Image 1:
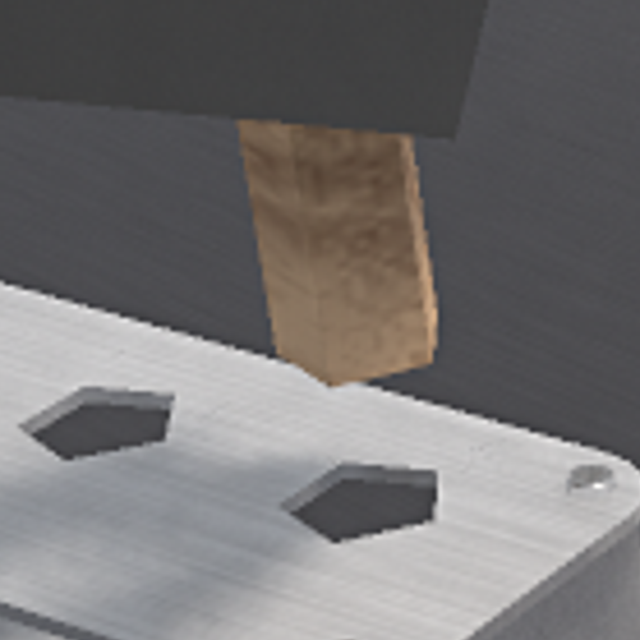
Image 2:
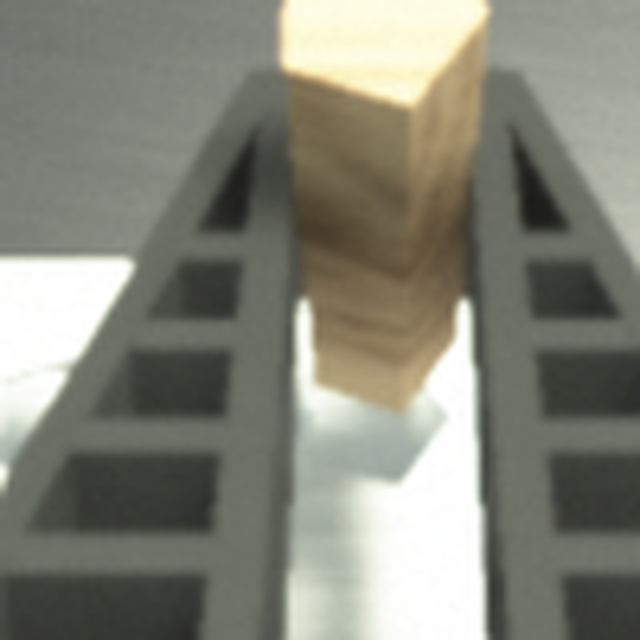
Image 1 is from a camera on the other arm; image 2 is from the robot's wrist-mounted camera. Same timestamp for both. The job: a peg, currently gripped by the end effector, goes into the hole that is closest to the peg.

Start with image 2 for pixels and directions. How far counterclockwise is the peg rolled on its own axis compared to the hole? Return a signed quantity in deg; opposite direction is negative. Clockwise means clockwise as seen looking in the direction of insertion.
-1
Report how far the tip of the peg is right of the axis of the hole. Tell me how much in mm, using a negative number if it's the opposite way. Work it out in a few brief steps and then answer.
Tip at (378, 341), hole at (375, 418)
Gap along the axis ≈ 13.6 mm
Pushed straight in, it lands at (375, 401)
Its miss has a component of 1.0 px left
Scale that way ≈ 10.82 px/mm
Offset = 1.0 / 10.82 = 0.1 mm
Answer: -0.1
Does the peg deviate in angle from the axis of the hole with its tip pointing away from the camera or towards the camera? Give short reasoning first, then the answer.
Tip at (378, 341)
50 mm back along its center line: (376, 77)
If it were straight, that would be at (392, 41)
The difference has a component of 36.2 px towards the camera
At about 12.55 px/mm, that's 36.2 / 12.55 = 2.9 mm
Its top leans asin(2.9 / 50) = 3° that way, so its tip points away from the camera
Answer: away
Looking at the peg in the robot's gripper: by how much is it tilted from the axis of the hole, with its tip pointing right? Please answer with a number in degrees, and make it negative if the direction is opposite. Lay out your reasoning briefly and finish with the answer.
Tip at (378, 341)
50 mm back along its center line: (376, 77)
If it were straight, that would be at (392, 41)
The difference has a component of 13.8 px left
At about 14.67 px/mm, that's 13.8 / 14.67 = 0.9 mm
Its top leans asin(0.9 / 50) = 1° that way, so its tip points right
Answer: 1
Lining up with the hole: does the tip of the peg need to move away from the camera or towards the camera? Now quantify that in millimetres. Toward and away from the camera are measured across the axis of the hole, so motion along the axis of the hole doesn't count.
towards, 1.6 mm
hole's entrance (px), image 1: (365, 500)
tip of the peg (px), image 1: (364, 345)
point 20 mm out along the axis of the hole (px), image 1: (344, 282)
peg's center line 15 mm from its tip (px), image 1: (338, 180)
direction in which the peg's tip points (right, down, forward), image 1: [0.07, 0.90, 0.44]
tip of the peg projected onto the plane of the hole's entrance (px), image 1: (377, 491)
